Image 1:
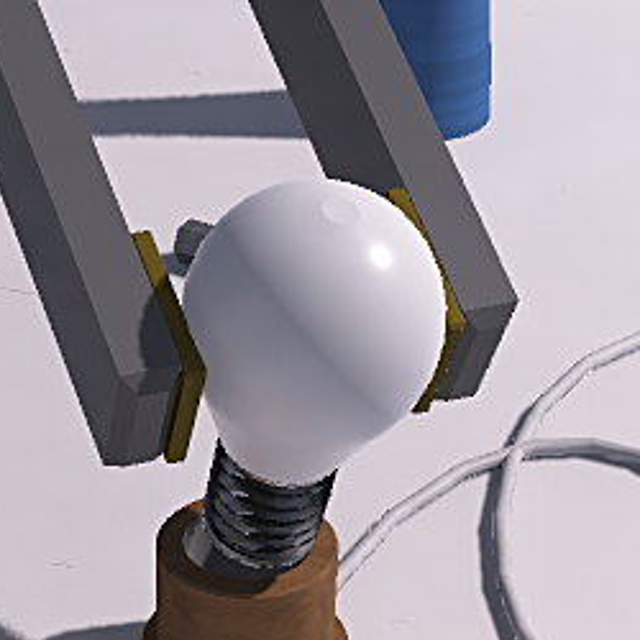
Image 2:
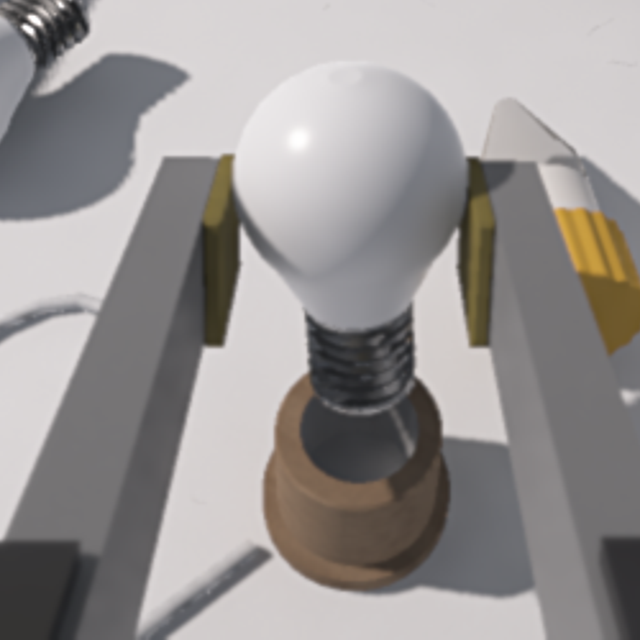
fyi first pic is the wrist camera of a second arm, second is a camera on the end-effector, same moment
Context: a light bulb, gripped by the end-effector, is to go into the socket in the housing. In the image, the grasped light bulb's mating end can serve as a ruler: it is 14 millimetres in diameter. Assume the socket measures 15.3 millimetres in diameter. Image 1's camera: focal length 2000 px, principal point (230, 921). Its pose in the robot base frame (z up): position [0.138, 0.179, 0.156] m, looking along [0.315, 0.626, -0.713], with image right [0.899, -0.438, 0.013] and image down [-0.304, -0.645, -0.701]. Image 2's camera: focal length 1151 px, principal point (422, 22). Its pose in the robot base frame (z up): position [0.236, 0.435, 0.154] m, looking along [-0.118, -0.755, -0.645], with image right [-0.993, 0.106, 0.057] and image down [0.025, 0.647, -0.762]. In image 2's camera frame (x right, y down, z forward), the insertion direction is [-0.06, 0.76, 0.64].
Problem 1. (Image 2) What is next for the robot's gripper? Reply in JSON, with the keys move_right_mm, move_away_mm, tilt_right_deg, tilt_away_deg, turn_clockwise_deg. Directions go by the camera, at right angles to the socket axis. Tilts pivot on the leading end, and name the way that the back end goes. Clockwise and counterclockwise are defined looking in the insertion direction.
{"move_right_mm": -0.2, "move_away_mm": -4.2, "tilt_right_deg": 4, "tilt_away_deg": -14, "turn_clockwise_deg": 0}

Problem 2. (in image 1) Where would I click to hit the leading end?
(258, 526)

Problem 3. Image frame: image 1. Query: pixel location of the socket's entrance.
(247, 541)

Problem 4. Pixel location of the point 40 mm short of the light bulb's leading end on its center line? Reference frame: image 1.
(332, 245)

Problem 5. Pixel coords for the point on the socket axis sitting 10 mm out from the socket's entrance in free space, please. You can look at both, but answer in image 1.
(249, 468)

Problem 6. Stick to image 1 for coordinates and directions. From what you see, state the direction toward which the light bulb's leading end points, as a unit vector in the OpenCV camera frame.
[-0.17, 0.53, 0.83]

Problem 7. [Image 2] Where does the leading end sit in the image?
(363, 377)

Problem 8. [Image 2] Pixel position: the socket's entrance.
(359, 427)

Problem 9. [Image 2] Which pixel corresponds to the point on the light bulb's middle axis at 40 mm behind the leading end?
(346, 108)

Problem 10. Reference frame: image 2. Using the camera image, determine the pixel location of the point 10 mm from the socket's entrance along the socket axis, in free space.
(360, 383)

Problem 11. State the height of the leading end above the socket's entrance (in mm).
4.9 mm

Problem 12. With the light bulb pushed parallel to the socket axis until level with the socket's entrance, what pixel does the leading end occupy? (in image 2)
(362, 398)

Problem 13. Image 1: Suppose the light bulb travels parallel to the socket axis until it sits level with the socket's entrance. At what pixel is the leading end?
(258, 561)
